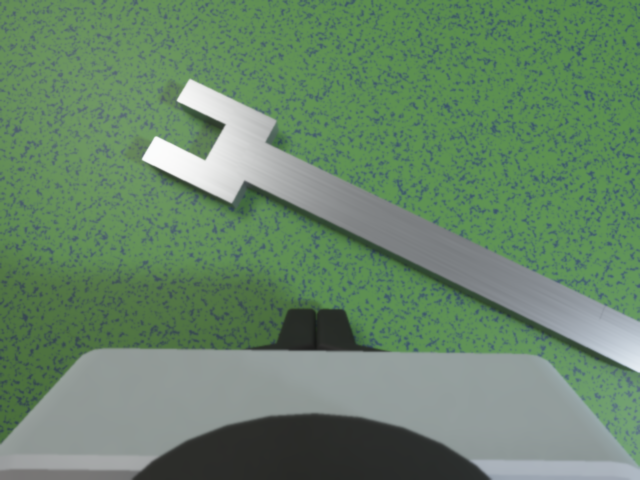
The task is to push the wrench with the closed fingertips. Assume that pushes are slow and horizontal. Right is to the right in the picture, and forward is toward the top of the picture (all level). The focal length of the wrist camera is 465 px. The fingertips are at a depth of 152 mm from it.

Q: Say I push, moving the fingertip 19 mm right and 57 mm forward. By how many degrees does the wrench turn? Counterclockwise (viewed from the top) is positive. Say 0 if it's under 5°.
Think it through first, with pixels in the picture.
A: The push goes from (316, 332) to (371, 167).
In the picture, it goes mostly up.
The center of mass is at (377, 224).
The push's line passes left of the center of mass.
Pushing up, left of the center of mass, turns it clockwise.
Answer: -16
